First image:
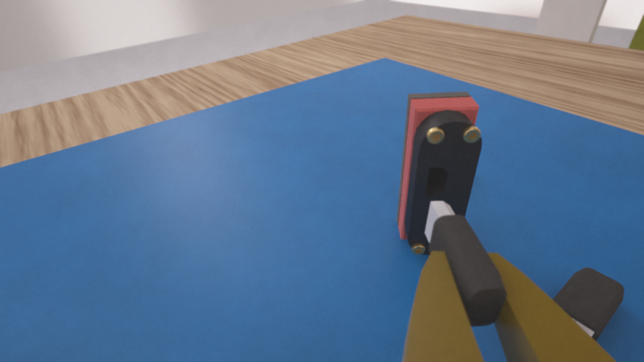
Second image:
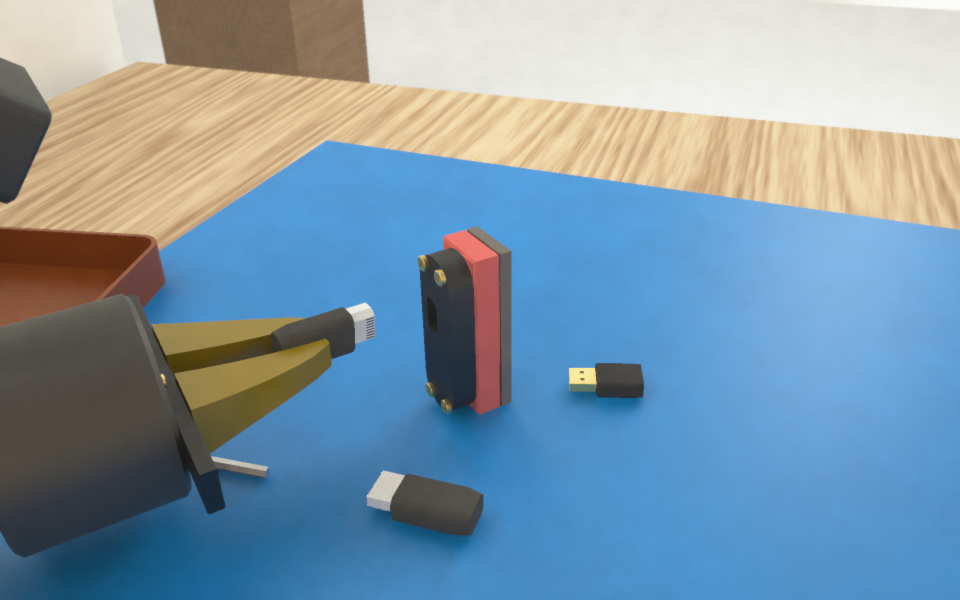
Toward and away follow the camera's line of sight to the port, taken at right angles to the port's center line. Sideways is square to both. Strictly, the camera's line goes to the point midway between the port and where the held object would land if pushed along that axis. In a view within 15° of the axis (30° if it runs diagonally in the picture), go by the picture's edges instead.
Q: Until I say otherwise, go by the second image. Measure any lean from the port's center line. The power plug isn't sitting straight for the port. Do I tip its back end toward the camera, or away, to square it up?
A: Away
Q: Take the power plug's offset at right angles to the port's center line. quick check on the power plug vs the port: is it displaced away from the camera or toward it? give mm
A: away from the camera, 3.6 mm
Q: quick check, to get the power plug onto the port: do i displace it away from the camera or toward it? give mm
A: toward the camera, 3.6 mm
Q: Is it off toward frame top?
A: Yes
